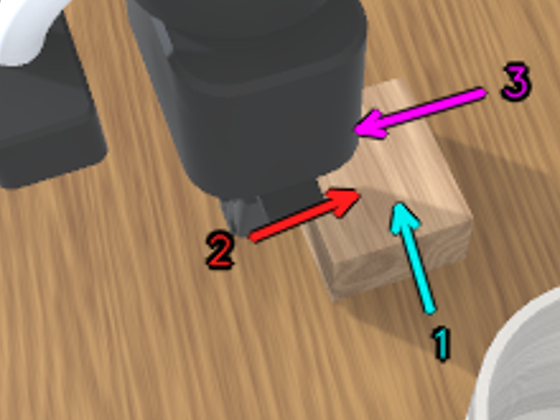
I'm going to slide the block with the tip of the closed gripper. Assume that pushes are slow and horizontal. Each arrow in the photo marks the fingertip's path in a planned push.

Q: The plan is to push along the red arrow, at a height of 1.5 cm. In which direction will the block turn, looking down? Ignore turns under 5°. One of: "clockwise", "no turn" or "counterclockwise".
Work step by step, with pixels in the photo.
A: The push goes from (253, 237) to (353, 195).
In the photo, it goes mostly right.
The center of mass is at (368, 187).
The push's line passes through the center of mass.
Pushing right, through the center of mass, slides it with almost no turn.
Answer: no turn
